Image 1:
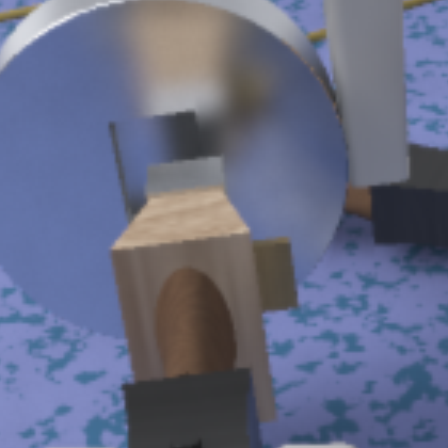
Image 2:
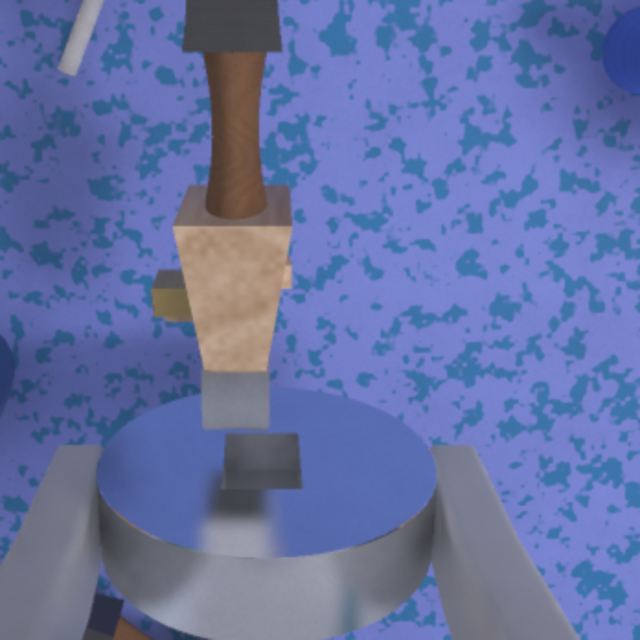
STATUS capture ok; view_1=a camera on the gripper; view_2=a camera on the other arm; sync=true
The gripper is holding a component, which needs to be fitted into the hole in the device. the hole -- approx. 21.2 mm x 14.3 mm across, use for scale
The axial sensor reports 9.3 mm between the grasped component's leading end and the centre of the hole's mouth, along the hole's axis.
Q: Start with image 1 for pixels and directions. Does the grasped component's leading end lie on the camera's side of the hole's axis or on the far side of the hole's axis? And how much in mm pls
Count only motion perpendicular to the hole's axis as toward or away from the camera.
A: Far side, 2.1 mm

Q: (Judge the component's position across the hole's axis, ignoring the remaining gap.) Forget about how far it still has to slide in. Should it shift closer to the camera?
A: Yes

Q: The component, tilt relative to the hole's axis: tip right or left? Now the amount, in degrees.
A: 0°

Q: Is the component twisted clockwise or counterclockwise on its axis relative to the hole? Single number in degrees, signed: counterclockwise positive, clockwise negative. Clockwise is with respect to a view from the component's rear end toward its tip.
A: -1

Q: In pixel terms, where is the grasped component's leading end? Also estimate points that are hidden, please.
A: (192,211)

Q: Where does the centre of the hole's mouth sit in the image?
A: (162,174)

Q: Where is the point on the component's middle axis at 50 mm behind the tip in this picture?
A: (196,380)

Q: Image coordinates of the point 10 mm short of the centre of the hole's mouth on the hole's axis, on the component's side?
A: (161,201)

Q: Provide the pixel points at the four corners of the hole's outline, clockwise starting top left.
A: (108,122), (195,109), (214,225), (130,237)

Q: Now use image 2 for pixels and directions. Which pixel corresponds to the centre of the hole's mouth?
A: (262,459)

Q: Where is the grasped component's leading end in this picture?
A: (237,407)

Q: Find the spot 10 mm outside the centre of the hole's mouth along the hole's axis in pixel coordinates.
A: (262,410)

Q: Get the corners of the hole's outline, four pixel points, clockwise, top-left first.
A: (225,432), (298,432), (302,489), (221,489)

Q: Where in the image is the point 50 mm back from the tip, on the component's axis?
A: (235,141)

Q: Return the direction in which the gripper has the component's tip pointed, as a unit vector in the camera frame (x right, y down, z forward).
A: [0.00, 0.96, 0.29]

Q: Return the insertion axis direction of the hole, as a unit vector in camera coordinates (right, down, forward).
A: [0.00, 0.96, 0.29]

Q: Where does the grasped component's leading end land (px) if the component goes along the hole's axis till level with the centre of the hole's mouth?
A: (238,451)

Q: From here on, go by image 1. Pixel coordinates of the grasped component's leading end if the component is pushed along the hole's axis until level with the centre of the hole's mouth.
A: (192,186)
